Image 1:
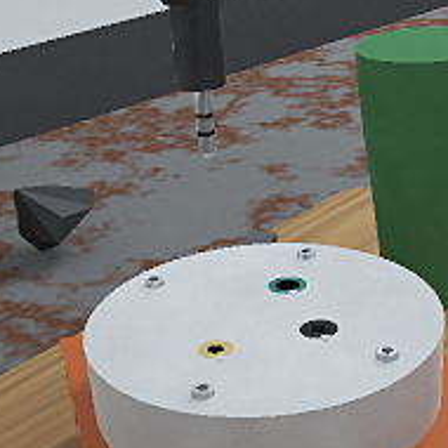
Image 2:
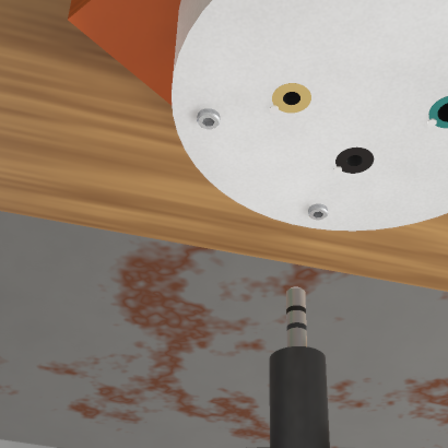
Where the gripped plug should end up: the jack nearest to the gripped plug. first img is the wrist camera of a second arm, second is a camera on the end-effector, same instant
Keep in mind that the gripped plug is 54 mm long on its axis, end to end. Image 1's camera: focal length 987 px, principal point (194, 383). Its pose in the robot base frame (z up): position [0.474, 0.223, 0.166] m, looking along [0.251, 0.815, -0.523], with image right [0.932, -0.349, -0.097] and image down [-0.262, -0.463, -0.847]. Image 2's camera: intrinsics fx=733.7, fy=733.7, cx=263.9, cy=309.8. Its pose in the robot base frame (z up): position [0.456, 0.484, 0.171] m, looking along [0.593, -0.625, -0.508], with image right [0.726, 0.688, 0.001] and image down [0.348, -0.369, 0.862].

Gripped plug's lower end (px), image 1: (208, 154)
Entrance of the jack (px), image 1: (215, 349)
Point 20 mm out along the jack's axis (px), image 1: (207, 269)
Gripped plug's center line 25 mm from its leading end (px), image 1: (196, 26)
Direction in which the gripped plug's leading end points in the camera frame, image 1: [0.10, 0.85, 0.52]
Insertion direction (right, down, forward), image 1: [0.10, 0.85, 0.52]
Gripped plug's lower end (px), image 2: (295, 290)
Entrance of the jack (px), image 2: (291, 98)
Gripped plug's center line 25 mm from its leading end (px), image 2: (299, 418)
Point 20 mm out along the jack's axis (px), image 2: (293, 170)
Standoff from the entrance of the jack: 46.0 mm
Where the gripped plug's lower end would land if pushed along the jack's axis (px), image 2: (290, 108)
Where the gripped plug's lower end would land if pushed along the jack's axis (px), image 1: (226, 351)
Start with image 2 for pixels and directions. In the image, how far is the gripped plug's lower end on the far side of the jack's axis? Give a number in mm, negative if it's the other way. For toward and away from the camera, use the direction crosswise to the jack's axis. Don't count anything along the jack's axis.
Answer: 2.8
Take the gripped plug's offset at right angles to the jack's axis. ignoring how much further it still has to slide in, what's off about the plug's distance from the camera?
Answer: it's too far
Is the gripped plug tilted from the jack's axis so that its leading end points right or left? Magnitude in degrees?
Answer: 0 deg
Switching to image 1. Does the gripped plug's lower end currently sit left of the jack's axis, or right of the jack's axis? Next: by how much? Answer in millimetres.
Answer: Right, 2.4 mm
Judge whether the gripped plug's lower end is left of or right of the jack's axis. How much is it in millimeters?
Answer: Right, 2.4 mm
